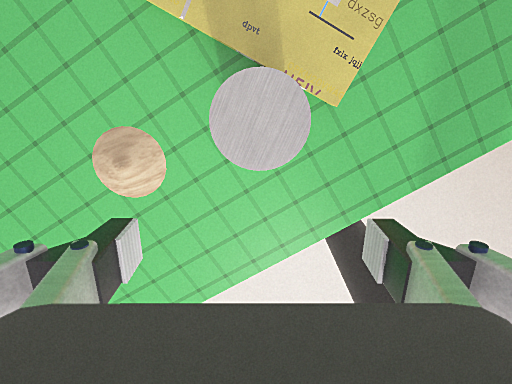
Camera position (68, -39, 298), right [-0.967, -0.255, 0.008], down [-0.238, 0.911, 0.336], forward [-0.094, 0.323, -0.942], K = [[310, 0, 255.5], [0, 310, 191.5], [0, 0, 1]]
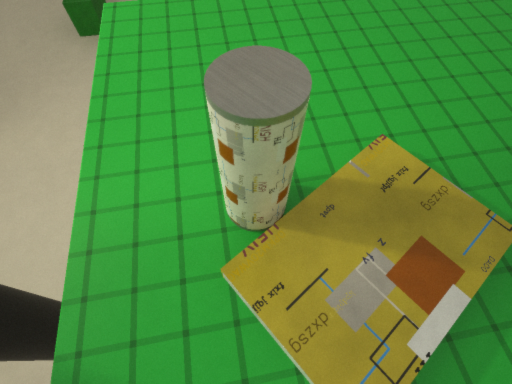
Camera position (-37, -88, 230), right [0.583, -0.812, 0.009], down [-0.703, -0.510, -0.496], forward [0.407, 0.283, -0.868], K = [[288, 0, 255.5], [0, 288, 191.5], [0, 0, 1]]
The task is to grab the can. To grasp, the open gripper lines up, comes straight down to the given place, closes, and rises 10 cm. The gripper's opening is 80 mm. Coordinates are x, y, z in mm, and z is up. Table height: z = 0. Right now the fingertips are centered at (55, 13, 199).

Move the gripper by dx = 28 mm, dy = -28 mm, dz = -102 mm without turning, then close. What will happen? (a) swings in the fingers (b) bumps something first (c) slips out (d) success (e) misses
b

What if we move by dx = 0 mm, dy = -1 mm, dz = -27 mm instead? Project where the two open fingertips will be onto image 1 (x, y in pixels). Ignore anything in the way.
(162, 206) and (344, 206)

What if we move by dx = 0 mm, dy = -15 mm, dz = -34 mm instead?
(171, 172) and (351, 173)
